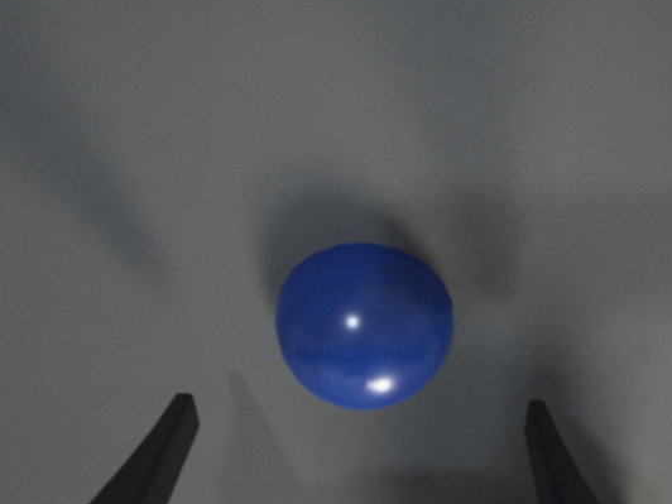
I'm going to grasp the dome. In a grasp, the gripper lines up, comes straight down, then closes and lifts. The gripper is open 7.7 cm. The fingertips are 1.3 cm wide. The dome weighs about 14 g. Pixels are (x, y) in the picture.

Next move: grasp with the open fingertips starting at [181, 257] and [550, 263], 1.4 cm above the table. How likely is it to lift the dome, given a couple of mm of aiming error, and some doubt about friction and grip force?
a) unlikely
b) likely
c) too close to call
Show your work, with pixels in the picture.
Way in: clear.
Between the pads: nothing. They close 0.3 cm to the side of it.
Answer: a
